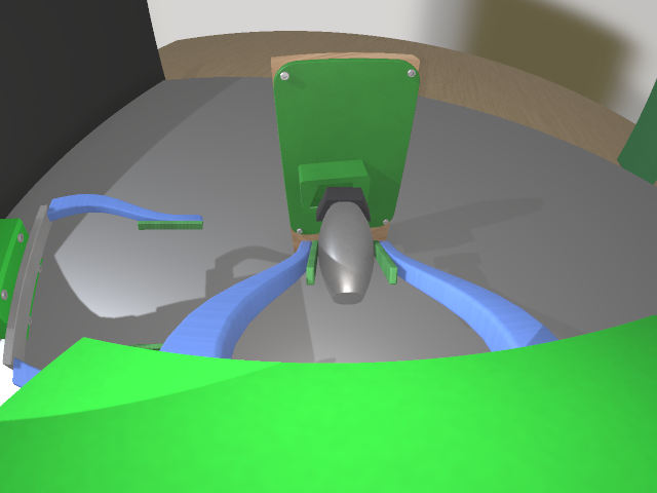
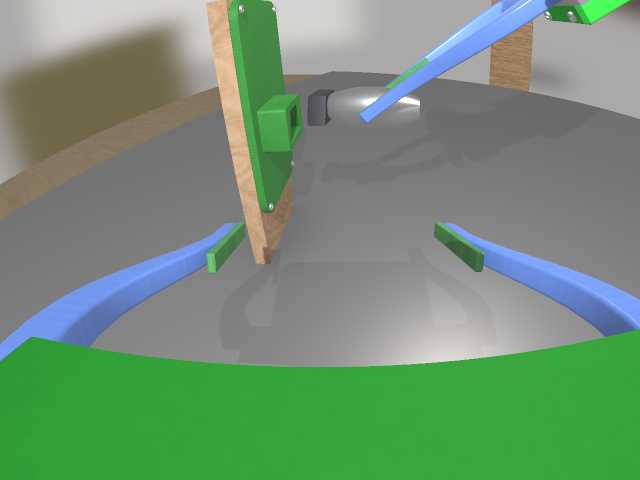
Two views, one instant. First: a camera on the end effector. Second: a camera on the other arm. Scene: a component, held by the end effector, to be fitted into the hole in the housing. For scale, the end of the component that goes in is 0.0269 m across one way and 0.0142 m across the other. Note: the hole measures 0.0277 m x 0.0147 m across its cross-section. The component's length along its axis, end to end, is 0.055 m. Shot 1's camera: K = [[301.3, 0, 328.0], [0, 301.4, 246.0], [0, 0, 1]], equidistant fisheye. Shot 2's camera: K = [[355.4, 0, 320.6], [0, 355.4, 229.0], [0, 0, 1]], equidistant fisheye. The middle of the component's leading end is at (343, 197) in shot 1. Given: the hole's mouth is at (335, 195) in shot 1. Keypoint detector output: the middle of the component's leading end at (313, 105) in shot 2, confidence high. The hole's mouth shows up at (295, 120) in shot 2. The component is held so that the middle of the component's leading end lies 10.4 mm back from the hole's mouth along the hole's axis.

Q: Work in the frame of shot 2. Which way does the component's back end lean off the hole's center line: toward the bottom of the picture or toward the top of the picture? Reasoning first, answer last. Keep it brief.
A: Tip at (313, 105)
50 mm back along its center line: (409, 107)
If it were straight, that would be at (408, 103)
The difference has a component of 4.3 px toward the bottom of the picture
At about 1.92 px/mm, that's 4.3 / 1.92 = 2.2 mm
Its back end leans asin(2.2 / 50) = 3° that way, so its tip points toward the top of the picture
Answer: Down
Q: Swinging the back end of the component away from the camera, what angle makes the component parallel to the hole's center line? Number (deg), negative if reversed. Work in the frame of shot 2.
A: 8
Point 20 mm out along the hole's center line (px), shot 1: (342, 222)
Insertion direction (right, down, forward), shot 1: [-0.15, -0.77, 0.62]
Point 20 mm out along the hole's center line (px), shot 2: (332, 119)
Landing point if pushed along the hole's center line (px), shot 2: (294, 106)
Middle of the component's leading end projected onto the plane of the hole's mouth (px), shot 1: (339, 184)
